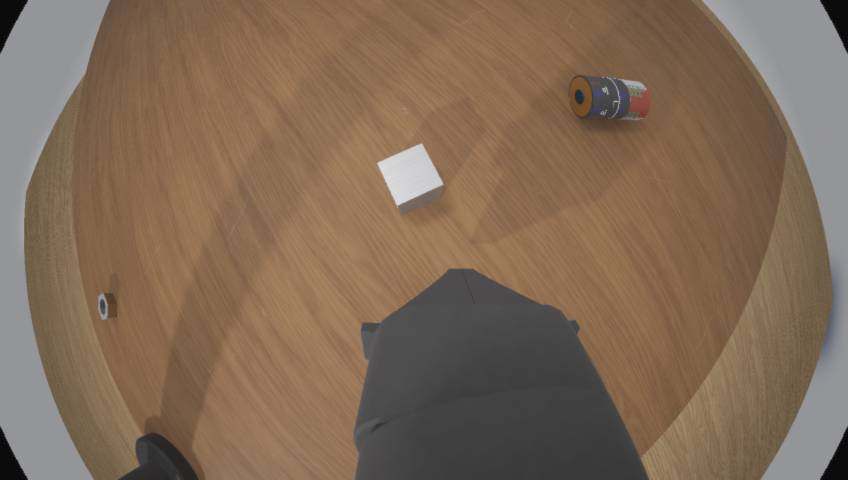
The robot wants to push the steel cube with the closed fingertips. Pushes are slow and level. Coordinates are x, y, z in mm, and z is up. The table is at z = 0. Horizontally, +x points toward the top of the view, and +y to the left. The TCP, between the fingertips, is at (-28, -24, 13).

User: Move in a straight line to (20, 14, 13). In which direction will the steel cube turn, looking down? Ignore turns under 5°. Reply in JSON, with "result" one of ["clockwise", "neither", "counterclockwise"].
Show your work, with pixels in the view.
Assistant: The push goes from (460, 272) to (394, 189).
In the view, it goes mostly up.
The center of mass is at (411, 181).
The push's line passes left of the center of mass.
Pushing up, left of the center of mass, turns it clockwise.
Answer: {"result": "clockwise"}

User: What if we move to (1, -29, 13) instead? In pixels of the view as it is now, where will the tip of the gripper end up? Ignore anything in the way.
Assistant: (469, 220)
